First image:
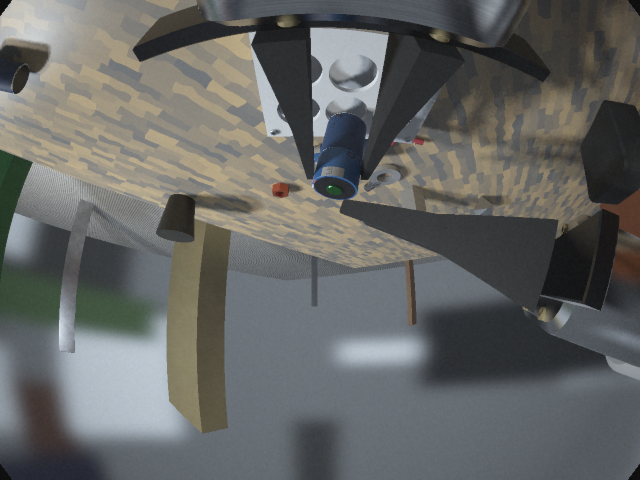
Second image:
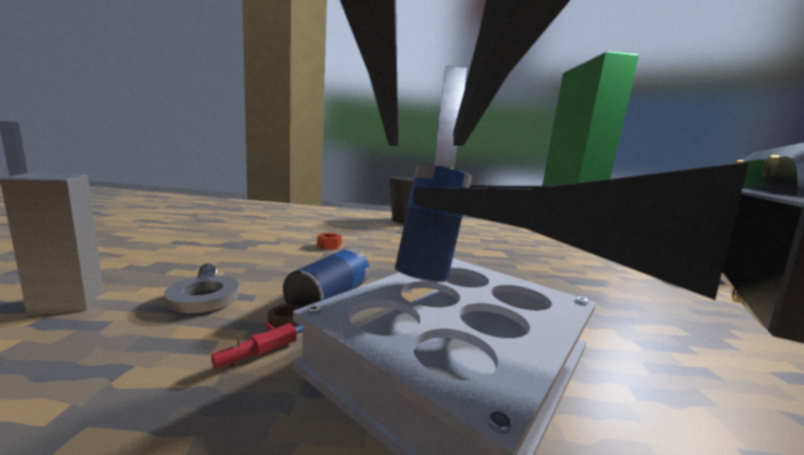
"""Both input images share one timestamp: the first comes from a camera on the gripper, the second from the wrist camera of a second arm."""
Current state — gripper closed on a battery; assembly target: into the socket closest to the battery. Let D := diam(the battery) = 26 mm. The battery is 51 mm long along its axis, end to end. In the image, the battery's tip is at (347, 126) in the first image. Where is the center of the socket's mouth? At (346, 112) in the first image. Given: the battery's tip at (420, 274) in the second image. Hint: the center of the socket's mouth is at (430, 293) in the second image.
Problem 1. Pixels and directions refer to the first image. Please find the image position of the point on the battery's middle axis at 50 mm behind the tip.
(334, 189)
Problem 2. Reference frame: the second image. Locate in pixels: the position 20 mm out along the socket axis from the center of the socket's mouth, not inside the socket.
(434, 252)
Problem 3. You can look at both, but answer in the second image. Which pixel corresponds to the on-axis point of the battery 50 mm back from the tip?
(444, 170)
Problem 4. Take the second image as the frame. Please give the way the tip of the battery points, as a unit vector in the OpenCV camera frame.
[-0.21, 0.97, 0.08]
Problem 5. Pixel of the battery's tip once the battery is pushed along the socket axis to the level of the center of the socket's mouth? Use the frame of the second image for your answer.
(419, 289)
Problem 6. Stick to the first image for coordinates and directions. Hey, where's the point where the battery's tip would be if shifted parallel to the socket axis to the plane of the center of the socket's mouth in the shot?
(346, 118)
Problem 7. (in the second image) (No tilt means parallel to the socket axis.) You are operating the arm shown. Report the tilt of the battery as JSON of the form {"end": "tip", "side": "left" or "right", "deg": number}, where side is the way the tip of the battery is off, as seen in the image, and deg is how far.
{"end": "tip", "side": "left", "deg": 6}
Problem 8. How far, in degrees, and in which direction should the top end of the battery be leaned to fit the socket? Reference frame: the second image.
6° to the left
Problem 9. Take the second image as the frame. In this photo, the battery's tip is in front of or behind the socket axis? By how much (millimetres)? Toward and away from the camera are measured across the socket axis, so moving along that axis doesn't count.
behind, 3 mm
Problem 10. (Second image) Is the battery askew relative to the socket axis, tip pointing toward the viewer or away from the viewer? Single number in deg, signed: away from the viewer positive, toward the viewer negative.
-9
